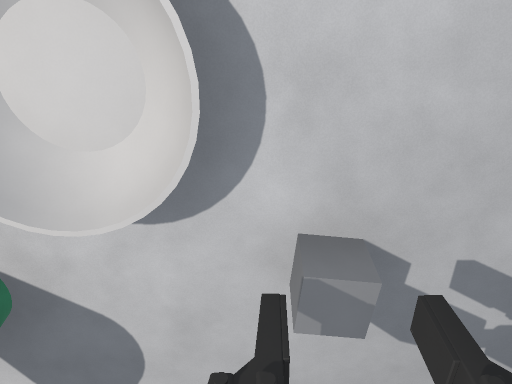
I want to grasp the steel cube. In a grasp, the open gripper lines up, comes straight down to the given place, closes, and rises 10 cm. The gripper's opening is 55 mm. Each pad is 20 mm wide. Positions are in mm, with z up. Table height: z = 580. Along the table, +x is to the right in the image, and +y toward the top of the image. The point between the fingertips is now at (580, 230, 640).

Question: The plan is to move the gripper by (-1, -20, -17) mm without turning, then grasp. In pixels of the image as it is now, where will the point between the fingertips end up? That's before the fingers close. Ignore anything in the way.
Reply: (335, 315)

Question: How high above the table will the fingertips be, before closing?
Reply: 43 mm

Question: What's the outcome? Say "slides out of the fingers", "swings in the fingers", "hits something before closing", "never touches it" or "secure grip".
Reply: never touches it

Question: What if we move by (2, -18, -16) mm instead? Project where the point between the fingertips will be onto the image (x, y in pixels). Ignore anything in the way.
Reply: (342, 315)

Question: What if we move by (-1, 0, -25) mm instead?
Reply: (335, 274)

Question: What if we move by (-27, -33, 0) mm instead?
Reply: (283, 362)

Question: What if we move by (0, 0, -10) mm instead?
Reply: (344, 295)

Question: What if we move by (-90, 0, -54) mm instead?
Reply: (172, 238)

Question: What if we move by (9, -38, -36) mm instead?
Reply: (344, 315)

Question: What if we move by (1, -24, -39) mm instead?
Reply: (331, 291)

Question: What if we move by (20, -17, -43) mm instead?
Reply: (364, 277)
